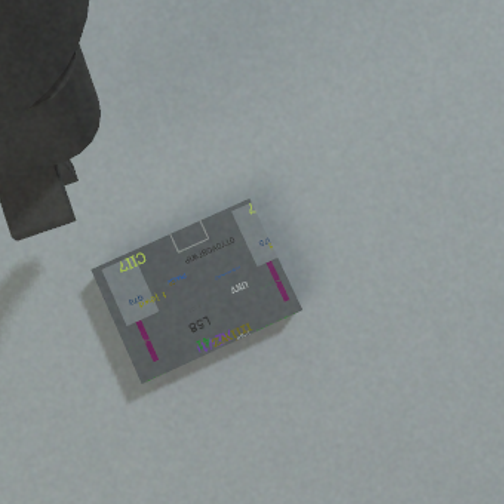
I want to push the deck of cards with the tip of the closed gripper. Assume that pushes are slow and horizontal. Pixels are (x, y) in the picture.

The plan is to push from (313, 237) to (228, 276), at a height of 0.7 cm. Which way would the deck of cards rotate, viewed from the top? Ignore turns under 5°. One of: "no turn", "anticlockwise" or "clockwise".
no turn
